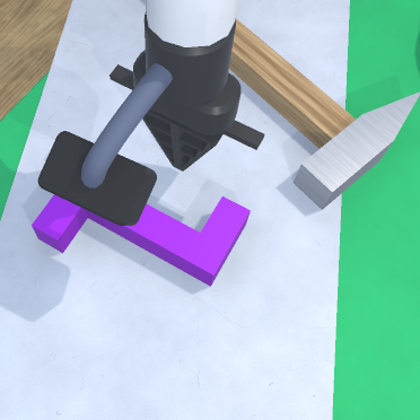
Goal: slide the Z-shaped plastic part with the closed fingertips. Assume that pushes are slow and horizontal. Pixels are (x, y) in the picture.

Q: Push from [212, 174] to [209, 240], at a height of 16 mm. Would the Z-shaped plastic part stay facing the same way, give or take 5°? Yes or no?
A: No

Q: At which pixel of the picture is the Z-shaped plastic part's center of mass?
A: [141, 225]
